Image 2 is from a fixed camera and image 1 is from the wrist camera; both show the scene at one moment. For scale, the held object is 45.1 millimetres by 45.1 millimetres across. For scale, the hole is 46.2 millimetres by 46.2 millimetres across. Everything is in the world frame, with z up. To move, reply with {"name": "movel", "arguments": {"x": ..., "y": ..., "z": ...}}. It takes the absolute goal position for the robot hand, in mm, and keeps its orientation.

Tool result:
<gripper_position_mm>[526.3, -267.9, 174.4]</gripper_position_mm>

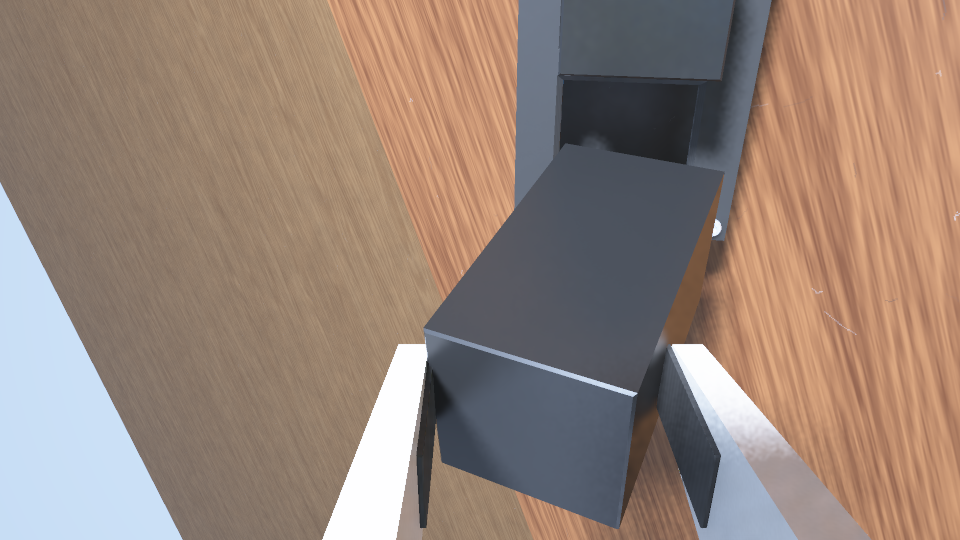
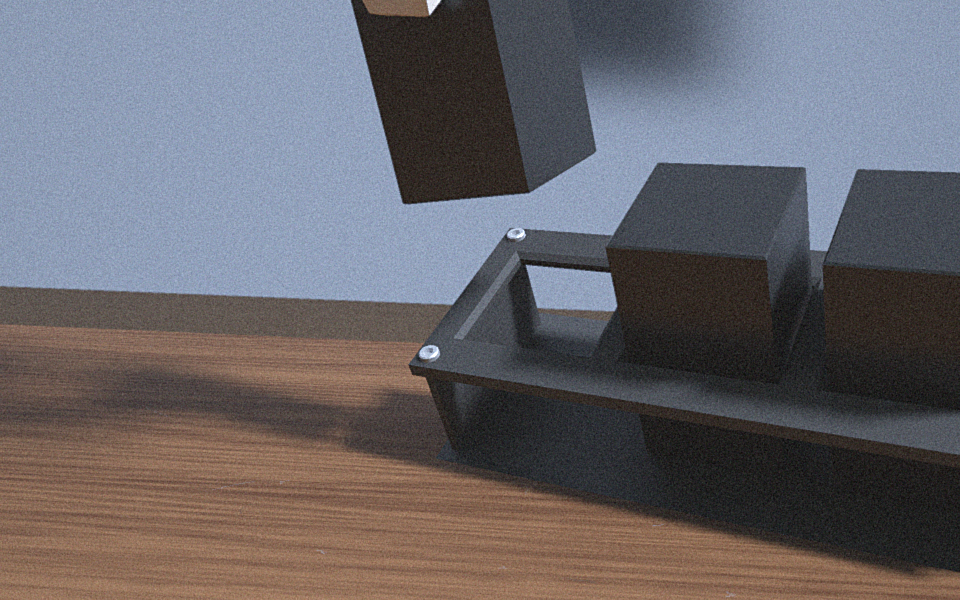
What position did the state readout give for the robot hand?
[526.3, -267.9, 174.4]
